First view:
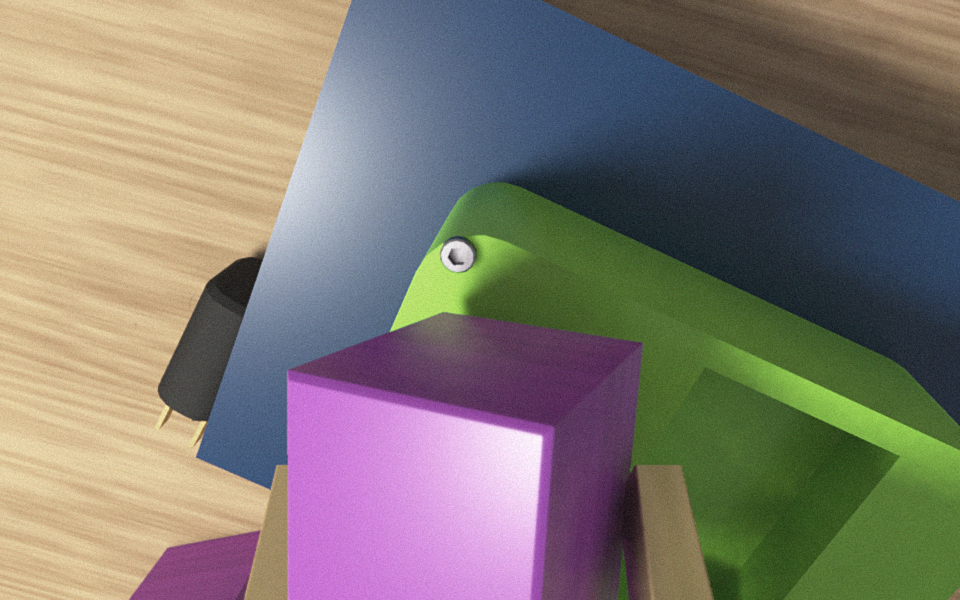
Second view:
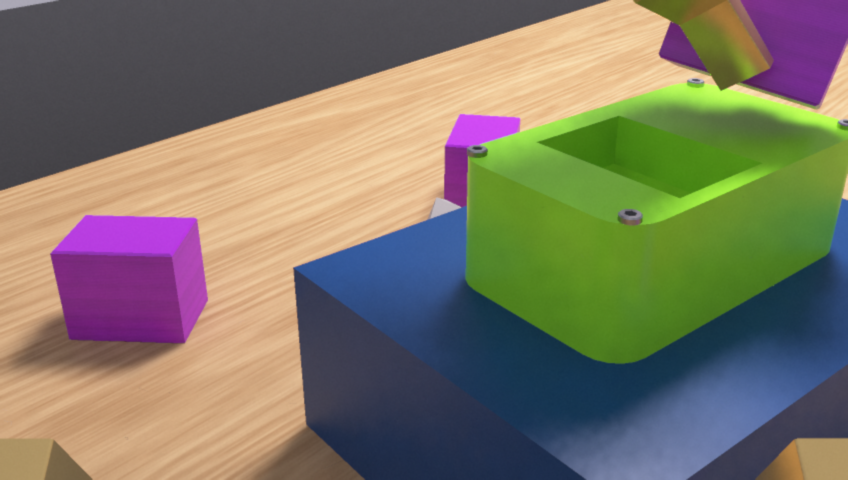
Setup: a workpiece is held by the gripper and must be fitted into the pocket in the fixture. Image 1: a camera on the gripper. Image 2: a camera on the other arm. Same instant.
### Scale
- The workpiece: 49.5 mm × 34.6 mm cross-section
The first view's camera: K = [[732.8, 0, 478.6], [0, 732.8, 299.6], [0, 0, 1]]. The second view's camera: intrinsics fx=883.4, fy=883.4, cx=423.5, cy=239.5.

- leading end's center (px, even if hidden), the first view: (529, 466)
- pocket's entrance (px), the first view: (723, 521)
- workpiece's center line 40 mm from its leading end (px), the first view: (410, 585)
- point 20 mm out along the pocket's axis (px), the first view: (747, 598)
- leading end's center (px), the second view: (740, 84)
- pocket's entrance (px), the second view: (646, 152)
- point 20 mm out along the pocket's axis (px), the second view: (653, 88)
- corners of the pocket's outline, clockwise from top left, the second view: (536, 142), (619, 115), (762, 163), (679, 198)
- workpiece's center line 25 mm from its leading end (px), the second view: (771, 7)
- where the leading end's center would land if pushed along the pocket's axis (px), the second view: (733, 124)
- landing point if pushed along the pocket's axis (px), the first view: (532, 424)
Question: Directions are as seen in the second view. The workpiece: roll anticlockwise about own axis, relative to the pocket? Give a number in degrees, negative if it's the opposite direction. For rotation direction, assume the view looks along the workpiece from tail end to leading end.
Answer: 23.7
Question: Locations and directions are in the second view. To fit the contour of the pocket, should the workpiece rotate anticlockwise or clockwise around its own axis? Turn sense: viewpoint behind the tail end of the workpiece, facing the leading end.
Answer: clockwise
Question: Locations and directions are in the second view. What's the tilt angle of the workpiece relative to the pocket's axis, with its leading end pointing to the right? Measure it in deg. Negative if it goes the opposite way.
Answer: -13.1
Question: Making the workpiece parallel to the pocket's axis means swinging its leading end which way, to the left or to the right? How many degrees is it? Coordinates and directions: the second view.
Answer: right, 13.1 deg
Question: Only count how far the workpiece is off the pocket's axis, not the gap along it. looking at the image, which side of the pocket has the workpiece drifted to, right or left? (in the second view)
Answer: right
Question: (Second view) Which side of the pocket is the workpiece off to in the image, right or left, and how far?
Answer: Right, 25.0 mm
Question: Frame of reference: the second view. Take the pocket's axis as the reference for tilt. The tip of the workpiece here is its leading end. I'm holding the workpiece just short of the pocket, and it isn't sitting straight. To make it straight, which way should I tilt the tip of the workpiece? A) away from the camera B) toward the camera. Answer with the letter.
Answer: A
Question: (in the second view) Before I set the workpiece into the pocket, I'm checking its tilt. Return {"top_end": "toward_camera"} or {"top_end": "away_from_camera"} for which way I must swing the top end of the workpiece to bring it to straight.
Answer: {"top_end": "toward_camera"}
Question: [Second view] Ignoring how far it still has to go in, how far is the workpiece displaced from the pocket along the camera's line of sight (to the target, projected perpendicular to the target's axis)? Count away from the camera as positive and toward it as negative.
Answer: +33.4 mm
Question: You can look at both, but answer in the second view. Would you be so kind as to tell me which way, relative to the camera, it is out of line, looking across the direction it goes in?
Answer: Away from the camera
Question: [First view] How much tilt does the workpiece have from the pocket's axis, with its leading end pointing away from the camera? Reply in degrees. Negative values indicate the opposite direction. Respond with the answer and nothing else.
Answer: 14.0
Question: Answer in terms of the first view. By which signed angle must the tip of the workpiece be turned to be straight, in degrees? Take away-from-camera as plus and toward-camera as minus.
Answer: -14.0°
